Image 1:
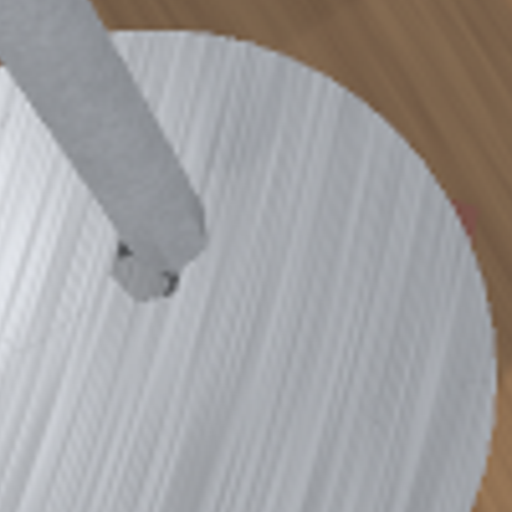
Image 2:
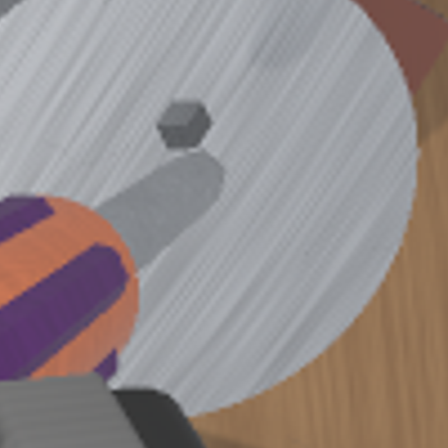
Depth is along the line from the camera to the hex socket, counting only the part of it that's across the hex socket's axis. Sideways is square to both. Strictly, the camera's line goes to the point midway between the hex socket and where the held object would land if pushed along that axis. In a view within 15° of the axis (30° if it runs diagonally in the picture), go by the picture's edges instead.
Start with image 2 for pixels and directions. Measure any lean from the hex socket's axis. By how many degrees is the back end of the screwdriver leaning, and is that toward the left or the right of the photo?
12°, toward the left.
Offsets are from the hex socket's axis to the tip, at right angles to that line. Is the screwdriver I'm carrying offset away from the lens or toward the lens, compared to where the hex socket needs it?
It's offset away from the lens.
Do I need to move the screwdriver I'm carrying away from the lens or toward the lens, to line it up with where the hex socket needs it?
I need to move it toward the lens.
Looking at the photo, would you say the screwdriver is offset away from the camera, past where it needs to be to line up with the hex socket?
Yes
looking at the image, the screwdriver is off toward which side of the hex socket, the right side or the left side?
the left side
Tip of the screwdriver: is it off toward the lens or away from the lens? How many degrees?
Away from the lens, 22°
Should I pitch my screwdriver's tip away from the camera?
No.
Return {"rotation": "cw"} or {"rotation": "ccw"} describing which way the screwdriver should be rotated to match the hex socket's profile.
{"rotation": "cw"}
